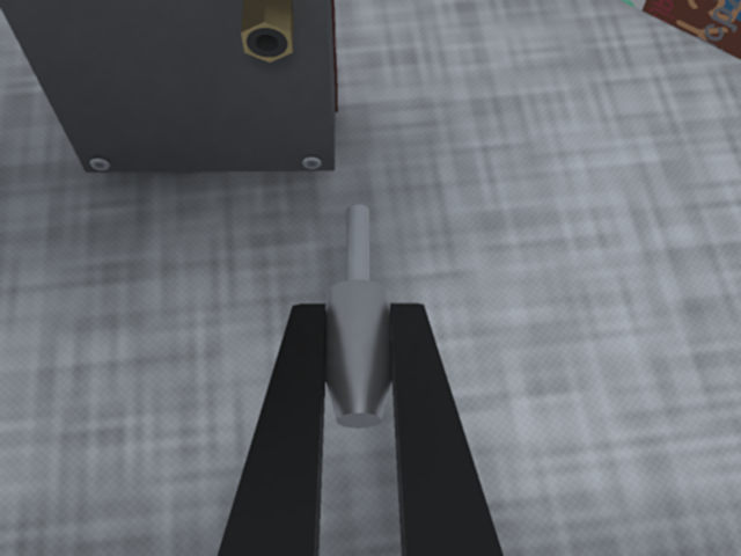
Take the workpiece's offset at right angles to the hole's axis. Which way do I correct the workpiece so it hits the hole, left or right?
left

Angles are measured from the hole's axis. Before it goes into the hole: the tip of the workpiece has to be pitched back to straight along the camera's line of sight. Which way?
Toward the lens

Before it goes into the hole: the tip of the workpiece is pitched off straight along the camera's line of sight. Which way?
Away from the lens

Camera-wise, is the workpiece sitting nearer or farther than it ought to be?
farther

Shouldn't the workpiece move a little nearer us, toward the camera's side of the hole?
Yes

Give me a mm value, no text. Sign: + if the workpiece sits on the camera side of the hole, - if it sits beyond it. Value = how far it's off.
-7.4
